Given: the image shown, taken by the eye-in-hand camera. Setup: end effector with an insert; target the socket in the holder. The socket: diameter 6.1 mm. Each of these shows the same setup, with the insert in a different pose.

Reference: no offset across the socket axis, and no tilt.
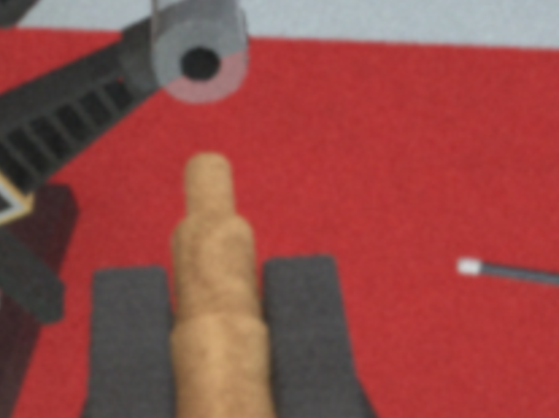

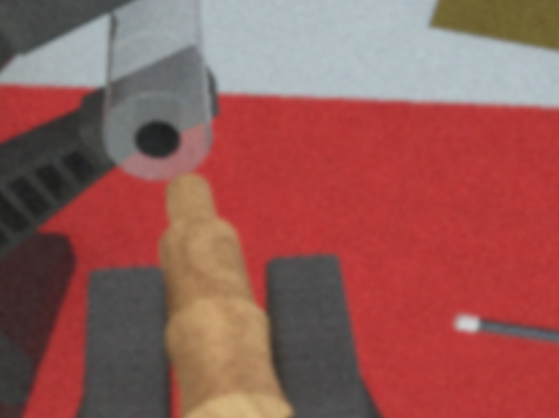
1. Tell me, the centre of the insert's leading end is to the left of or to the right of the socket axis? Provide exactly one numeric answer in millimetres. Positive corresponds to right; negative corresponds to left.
4

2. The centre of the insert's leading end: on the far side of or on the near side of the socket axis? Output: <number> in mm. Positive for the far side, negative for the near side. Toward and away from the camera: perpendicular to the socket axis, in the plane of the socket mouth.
6
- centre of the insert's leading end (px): [187, 192]

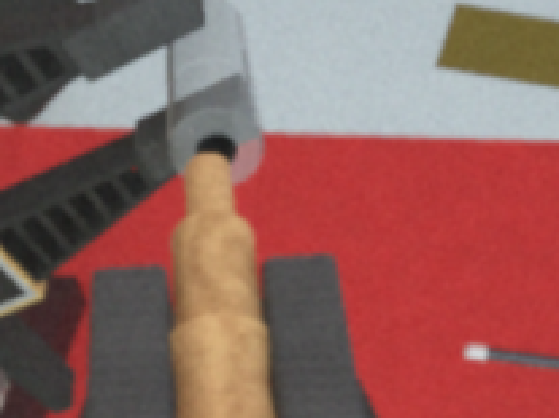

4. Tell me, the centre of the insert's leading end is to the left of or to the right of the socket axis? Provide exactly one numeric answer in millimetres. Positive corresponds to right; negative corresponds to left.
-1

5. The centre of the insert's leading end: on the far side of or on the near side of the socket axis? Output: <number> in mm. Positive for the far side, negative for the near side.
-6
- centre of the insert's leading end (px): [207, 169]

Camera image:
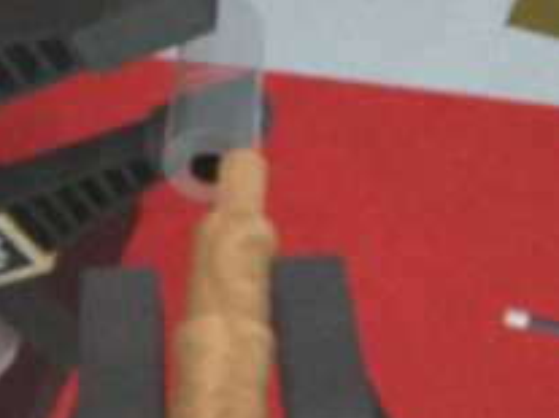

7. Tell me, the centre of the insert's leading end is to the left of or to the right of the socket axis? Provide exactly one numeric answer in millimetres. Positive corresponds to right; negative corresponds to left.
5

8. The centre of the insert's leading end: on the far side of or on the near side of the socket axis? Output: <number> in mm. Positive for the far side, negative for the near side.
-10
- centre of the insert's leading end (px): [243, 165]

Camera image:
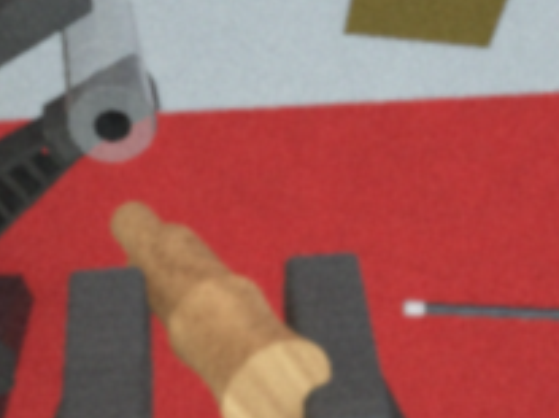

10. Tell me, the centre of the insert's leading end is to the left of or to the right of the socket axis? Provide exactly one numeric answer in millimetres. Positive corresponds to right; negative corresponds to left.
1

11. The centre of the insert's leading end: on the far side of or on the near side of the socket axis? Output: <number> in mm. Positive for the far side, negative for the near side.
-3
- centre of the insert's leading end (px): [131, 222]

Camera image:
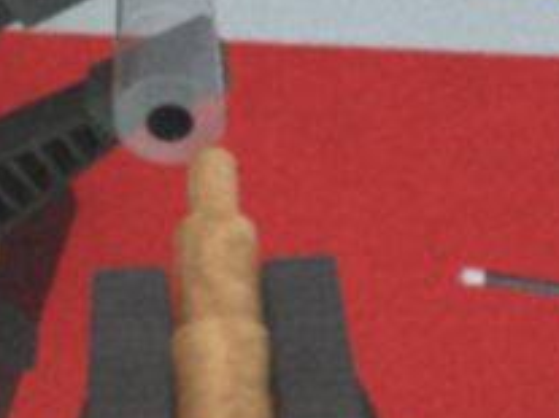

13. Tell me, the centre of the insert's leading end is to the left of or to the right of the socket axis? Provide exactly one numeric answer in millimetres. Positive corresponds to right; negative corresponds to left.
5

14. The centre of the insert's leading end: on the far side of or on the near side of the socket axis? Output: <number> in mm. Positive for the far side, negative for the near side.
4
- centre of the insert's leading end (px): [211, 163]
